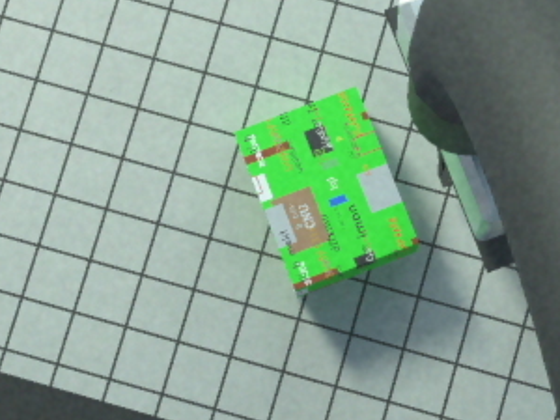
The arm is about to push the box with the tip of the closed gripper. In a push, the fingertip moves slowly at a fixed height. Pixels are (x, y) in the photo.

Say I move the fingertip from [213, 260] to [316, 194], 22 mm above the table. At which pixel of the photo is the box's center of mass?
[326, 192]

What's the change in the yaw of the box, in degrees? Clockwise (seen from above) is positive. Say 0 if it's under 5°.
0
